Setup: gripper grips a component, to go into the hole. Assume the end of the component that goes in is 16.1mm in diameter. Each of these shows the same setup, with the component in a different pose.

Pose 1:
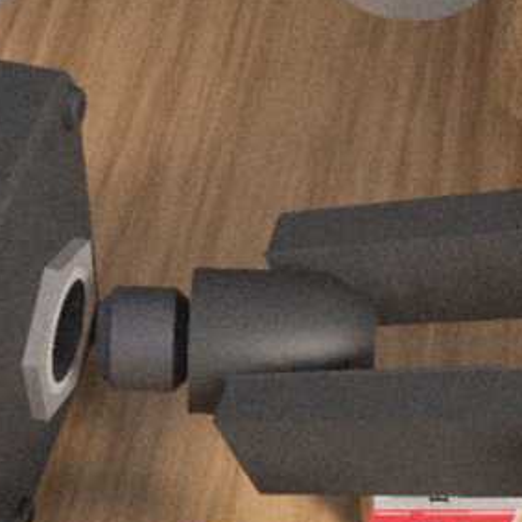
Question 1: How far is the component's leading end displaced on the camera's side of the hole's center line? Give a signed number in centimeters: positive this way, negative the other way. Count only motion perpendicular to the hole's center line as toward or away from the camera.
0.46
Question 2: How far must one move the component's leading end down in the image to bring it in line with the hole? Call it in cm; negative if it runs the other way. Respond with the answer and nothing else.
0.00
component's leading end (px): (99, 337)
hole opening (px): (68, 330)
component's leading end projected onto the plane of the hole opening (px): (61, 329)
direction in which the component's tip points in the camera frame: [-1.00, -0.04, 0.06]

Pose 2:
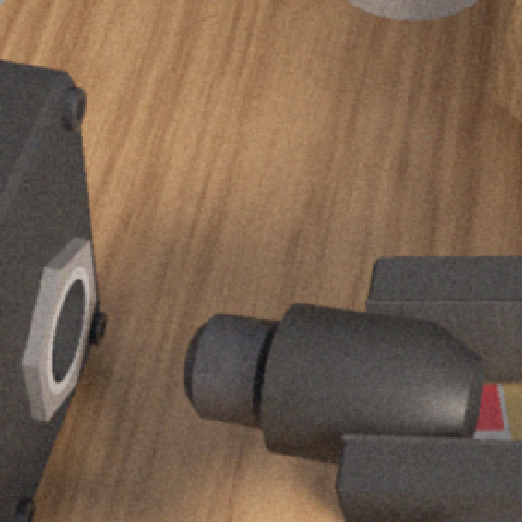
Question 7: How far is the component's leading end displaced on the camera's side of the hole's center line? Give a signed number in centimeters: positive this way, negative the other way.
0.61
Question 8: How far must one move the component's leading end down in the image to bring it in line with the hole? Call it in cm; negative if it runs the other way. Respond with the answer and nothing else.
-0.06
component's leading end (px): (197, 363)
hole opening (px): (68, 330)
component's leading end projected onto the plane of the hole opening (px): (58, 332)
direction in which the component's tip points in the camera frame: [-0.91, -0.18, 0.36]

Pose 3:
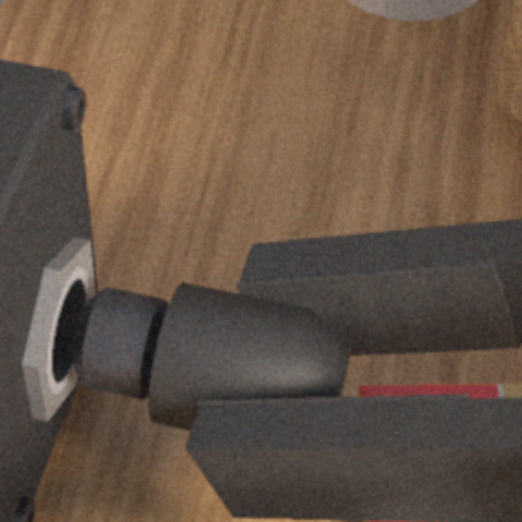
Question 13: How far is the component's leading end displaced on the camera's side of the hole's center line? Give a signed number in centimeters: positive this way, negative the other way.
0.00
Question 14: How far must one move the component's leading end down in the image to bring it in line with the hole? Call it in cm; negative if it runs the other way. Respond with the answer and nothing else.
0.00
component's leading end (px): (83, 334)
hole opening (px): (68, 330)
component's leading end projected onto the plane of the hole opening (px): (68, 330)
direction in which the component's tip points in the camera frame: [-0.96, -0.22, 0.17]

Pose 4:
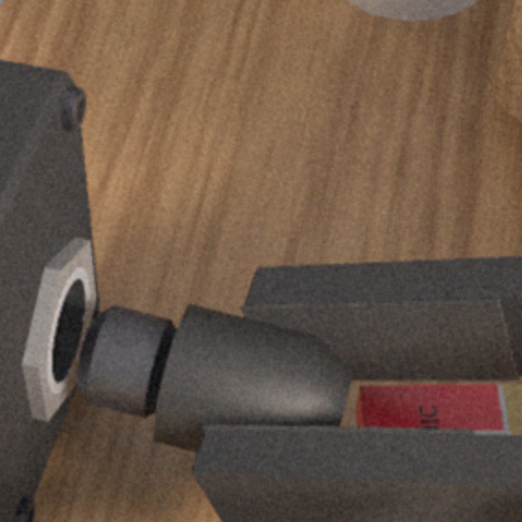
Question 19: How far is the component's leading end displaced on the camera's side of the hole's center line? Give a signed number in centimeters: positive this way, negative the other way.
-0.10
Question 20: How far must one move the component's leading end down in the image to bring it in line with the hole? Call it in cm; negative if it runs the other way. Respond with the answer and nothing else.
-0.24
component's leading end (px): (87, 350)
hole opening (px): (68, 330)
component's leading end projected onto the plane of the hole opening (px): (67, 346)
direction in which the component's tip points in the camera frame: [-0.96, -0.26, 0.12]

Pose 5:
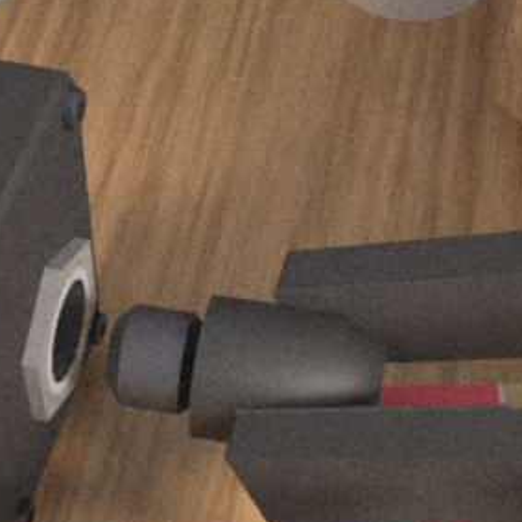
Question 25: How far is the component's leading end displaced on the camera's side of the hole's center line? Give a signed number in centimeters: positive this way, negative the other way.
0.11
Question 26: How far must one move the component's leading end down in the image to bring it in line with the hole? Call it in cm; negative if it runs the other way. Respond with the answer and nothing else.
-0.18
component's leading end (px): (114, 352)
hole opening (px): (68, 330)
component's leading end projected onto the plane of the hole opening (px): (64, 341)
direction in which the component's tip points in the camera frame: [-0.98, -0.16, 0.14]

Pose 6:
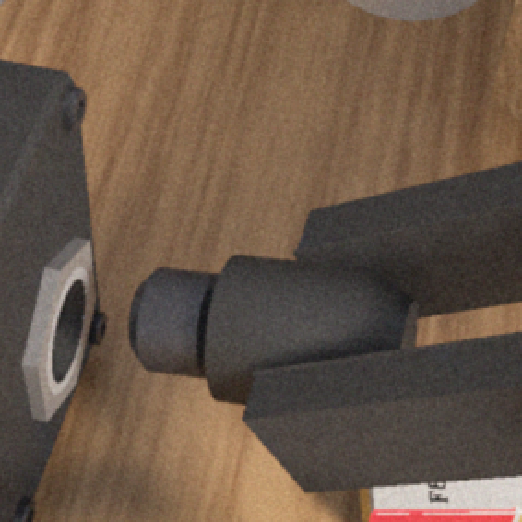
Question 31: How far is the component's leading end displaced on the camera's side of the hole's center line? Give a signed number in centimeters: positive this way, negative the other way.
0.22
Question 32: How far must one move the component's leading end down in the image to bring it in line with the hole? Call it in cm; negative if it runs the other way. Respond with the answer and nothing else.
0.44
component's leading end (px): (141, 317)
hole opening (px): (68, 330)
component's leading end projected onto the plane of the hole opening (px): (71, 302)
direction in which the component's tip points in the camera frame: [-0.94, -0.15, 0.32]

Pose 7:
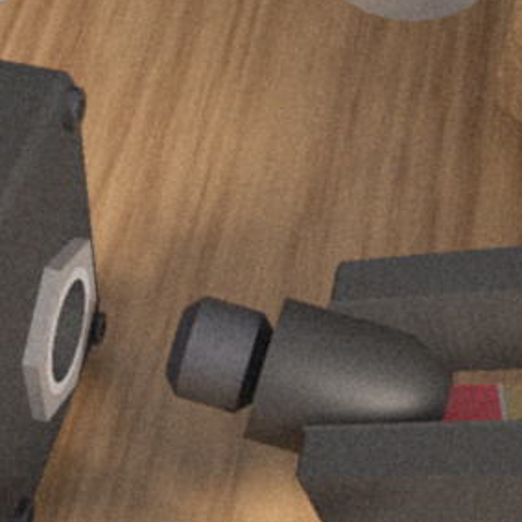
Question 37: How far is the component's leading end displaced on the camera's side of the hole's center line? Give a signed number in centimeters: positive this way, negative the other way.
0.29
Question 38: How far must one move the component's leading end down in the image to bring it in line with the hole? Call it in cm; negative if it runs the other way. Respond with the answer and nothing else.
0.19
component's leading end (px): (176, 341)
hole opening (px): (68, 330)
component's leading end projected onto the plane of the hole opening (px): (66, 317)
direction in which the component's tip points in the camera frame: [-0.95, -0.29, 0.08]

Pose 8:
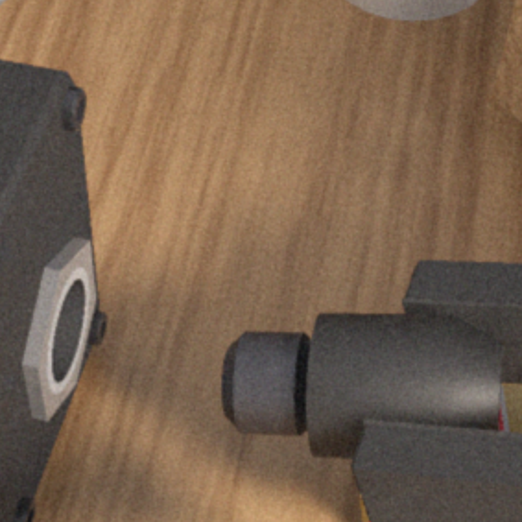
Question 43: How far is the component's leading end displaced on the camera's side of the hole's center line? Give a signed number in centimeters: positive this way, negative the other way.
-0.36
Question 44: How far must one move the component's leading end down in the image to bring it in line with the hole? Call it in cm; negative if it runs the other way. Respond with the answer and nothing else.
-0.24
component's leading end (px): (229, 382)
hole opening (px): (68, 330)
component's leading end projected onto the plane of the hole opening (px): (71, 347)
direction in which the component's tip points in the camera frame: [-0.96, -0.05, 0.27]
